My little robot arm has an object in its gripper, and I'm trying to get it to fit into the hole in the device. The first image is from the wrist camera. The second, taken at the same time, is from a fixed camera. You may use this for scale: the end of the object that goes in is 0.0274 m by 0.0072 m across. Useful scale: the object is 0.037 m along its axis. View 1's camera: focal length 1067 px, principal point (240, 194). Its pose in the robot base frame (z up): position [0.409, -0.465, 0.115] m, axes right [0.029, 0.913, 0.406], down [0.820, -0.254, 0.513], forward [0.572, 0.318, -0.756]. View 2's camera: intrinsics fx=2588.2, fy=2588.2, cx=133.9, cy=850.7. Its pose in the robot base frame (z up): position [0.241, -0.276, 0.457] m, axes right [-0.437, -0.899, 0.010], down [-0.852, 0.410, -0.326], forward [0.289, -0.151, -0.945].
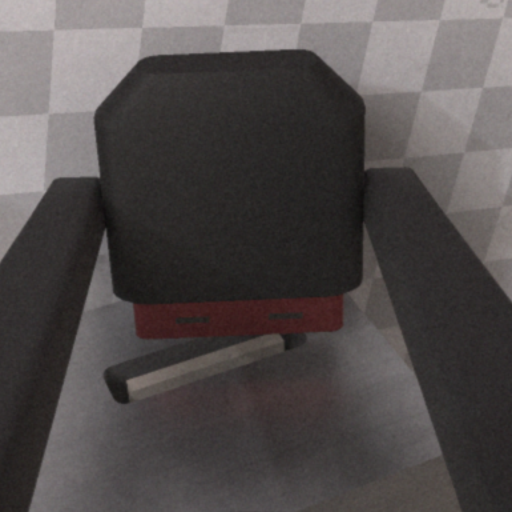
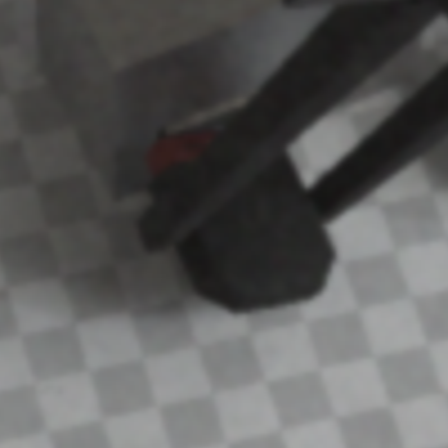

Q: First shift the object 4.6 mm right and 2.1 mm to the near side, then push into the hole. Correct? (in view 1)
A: No. That move goes the wrong way. Swing the object's back end 7° to the near side, pivoting on its leading end. Turn it 23° counterclockwise, as seen from its back end. Shift the object 4.6 mm left and 2.1 mm to the near side. Then slide it straight in.

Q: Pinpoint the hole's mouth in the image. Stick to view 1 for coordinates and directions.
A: (206, 355)

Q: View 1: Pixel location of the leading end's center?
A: (239, 321)

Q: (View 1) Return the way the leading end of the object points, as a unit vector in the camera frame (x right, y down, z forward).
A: [0.04, 0.89, 0.46]

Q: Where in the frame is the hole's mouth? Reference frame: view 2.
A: (218, 115)

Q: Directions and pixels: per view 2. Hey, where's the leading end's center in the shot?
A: (205, 140)

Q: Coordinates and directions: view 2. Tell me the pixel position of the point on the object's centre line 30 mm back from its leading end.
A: (266, 270)

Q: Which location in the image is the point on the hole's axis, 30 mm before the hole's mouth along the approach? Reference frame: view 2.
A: (287, 233)

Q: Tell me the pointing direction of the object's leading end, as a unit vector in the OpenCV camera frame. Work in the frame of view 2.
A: [-0.39, -0.90, 0.18]

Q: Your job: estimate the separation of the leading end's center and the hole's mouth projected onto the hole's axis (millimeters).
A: 4.0 mm

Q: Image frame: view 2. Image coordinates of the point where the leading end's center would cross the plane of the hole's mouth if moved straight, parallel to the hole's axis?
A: (196, 125)

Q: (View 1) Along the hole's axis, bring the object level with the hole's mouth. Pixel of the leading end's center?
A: (240, 343)

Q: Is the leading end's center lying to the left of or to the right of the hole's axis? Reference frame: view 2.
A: Left

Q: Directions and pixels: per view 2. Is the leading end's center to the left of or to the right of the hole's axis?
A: Left
